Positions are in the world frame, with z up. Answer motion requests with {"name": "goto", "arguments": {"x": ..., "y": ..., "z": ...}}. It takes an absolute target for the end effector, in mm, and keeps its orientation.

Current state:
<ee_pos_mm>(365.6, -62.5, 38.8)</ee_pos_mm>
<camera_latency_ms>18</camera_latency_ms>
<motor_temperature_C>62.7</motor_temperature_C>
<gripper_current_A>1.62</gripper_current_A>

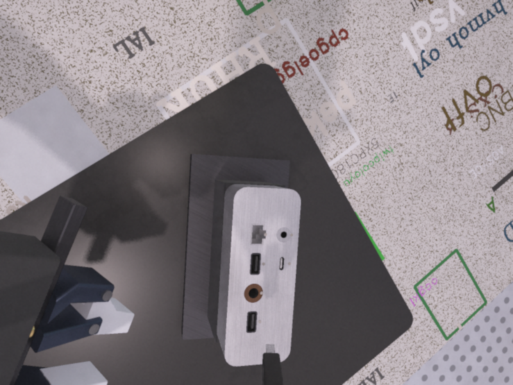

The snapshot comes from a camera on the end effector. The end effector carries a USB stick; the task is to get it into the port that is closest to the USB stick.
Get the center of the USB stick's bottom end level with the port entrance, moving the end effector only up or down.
{"name": "goto", "arguments": {"x": 365.6, "y": -62.5, "z": -6.7}}
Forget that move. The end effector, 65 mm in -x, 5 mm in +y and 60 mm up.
{"name": "goto", "arguments": {"x": 300.6, "y": -57.5, "z": 98.8}}
